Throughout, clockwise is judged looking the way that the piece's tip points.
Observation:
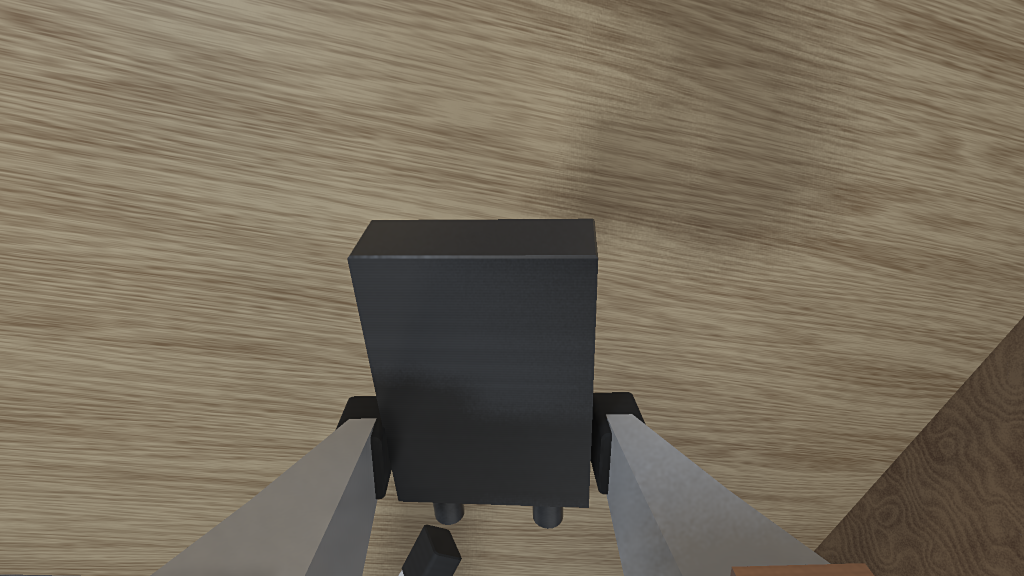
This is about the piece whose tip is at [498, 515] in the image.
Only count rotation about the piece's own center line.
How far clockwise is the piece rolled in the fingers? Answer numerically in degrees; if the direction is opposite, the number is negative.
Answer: +6

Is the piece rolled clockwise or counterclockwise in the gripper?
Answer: clockwise
